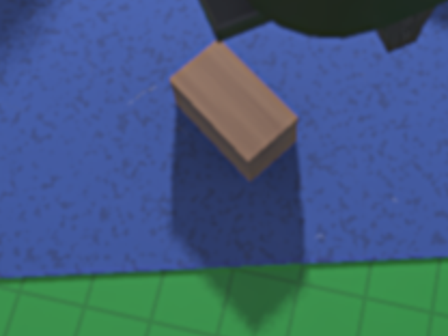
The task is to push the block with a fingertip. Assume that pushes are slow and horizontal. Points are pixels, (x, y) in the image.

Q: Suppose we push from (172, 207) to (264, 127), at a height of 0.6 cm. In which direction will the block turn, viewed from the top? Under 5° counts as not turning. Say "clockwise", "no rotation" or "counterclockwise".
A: counterclockwise
